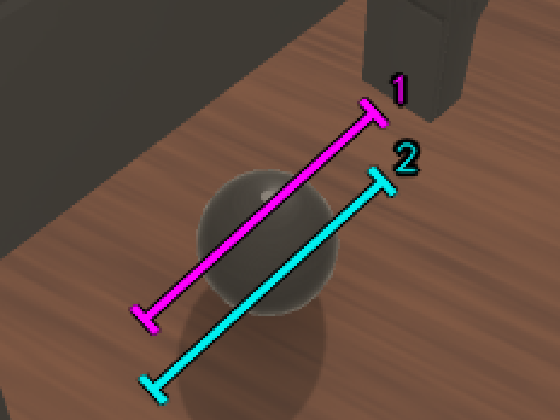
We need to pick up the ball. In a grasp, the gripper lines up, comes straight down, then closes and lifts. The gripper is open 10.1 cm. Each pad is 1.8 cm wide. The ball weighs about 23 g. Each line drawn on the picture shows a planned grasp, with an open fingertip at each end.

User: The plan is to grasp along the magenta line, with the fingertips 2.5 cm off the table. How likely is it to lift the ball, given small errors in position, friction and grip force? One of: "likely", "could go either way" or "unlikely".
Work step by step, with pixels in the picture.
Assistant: Open fingertips: (144, 319) and (373, 112)
Way in: clear.
The fingers overlap it by 1.7 cm from their tips.
Width at the pads: 4.0 cm
Once gripped, the pads press on it about 10° from head-on.
Weight: about 23 g
Center of mass: (267, 241), 0.6 cm horizontally from the middle of where it's gripped
The pads can hold that.
Answer: likely
